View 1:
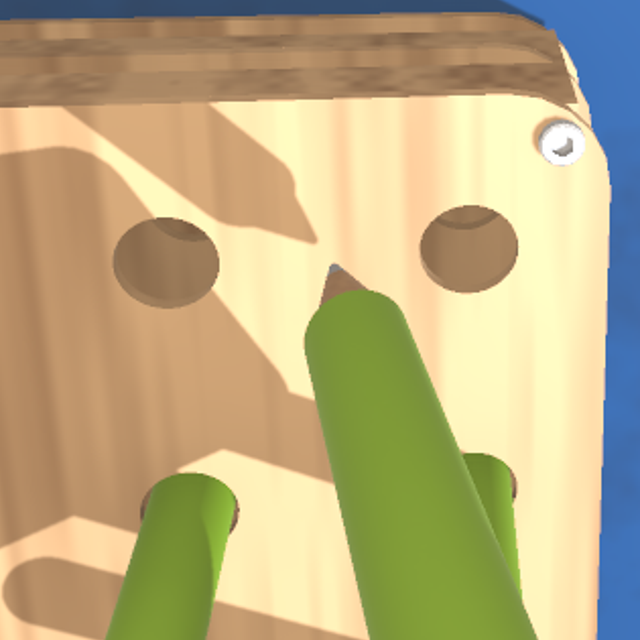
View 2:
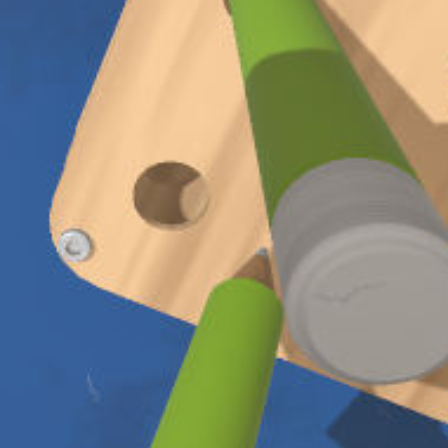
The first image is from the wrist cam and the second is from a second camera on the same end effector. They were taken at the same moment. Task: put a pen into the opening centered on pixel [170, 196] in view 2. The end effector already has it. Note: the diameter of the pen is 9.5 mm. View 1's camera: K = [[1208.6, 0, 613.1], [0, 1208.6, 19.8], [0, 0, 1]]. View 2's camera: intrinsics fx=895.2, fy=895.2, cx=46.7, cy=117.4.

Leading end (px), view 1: (333,267)
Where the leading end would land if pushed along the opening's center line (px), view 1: (336,249)
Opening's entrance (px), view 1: (469,249)
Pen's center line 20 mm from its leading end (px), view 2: (239,328)
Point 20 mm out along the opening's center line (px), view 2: (167,266)
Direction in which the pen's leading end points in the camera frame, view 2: [0.36, -0.34, 0.87]
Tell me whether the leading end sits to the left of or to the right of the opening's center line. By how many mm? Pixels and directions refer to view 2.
12 mm right
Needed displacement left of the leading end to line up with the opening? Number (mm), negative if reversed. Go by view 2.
12
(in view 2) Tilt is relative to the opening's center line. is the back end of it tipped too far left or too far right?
left
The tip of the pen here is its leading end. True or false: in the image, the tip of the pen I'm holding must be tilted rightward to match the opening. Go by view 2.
False
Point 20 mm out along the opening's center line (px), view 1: (476,352)
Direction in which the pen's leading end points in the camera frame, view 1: [-0.34, -0.21, 0.92]
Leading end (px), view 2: (264,249)
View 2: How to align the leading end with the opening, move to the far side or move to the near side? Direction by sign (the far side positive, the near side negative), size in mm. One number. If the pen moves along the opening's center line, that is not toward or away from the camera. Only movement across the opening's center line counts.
-7
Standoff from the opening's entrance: 4 mm
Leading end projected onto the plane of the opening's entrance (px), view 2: (262,236)
